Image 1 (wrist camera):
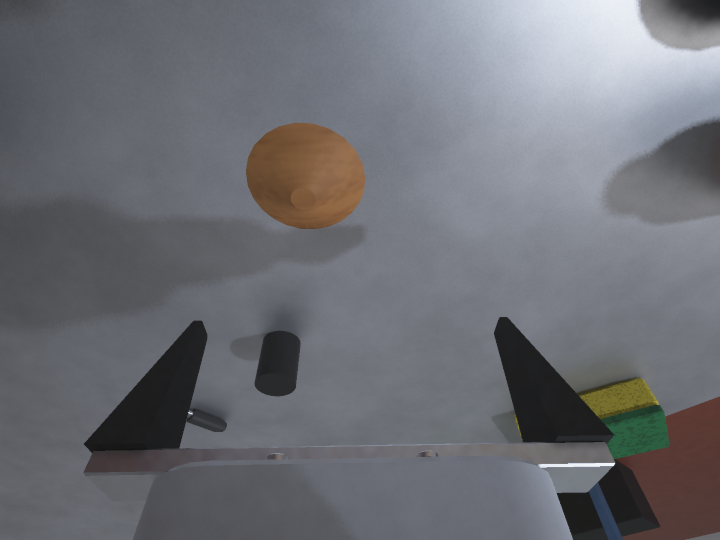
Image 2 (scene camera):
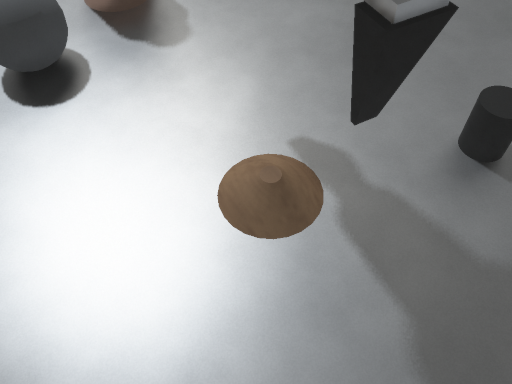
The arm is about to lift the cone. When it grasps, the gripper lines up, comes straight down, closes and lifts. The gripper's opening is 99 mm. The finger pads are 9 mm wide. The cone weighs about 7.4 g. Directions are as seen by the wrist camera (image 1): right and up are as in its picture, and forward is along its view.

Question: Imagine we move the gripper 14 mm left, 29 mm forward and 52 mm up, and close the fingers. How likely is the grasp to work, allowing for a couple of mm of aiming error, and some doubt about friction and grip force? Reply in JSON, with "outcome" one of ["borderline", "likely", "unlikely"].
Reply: {"outcome": "unlikely"}
